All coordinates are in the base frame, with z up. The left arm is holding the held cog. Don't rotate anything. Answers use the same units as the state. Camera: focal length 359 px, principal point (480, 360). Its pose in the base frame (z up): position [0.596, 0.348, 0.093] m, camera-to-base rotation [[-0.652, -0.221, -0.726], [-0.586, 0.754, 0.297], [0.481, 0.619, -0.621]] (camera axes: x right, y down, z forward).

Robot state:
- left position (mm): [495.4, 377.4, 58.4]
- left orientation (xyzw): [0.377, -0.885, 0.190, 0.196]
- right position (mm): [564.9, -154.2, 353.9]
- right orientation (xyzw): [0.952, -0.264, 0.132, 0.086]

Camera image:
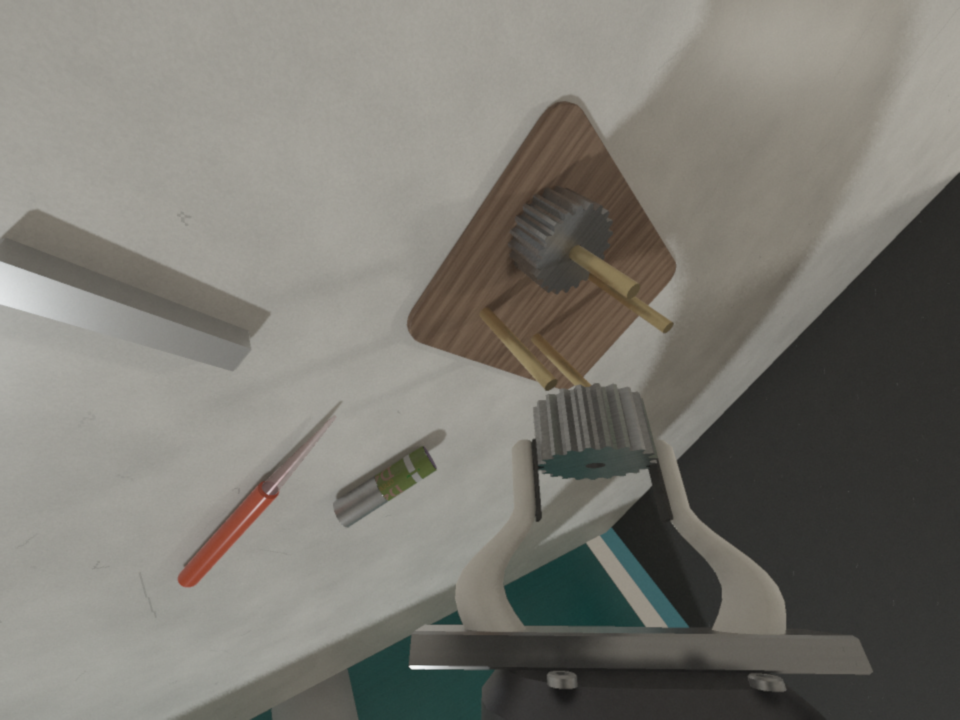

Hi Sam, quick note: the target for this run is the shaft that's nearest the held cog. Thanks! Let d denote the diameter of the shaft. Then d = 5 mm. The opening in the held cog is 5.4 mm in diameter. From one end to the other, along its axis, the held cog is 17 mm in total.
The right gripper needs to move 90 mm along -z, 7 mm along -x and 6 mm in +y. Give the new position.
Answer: [557.9, -148.2, 263.9]
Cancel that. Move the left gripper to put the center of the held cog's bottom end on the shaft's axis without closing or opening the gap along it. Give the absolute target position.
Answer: [497.3, 380.0, 58.4]
